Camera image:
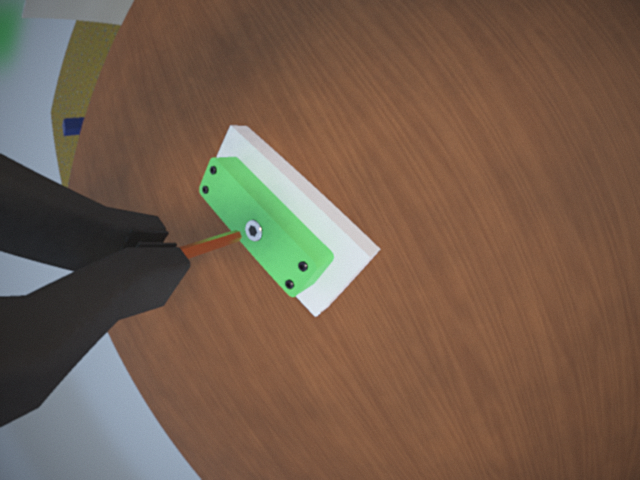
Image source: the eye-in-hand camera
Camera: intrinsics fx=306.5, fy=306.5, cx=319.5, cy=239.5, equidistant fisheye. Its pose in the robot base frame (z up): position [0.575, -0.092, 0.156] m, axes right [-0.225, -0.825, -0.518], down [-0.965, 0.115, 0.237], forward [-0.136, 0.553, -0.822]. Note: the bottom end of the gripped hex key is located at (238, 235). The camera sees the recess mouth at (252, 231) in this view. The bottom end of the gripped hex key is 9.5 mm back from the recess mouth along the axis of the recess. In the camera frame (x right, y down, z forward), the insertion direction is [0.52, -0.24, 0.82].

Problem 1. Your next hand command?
It's lined up and straight, so slide it straight in.
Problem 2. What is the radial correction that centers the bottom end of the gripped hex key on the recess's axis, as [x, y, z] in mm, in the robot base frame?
[-0.1, 0.1, 0.0]
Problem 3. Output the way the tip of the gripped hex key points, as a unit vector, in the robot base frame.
[0.00, 0.00, -1.00]
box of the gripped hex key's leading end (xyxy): [234, 229, 242, 240]
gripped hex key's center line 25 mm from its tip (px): (192, 250)
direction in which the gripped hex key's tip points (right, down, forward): [0.52, -0.24, 0.82]
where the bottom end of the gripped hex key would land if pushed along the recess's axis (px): (252, 230)
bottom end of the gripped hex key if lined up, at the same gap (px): (238, 235)
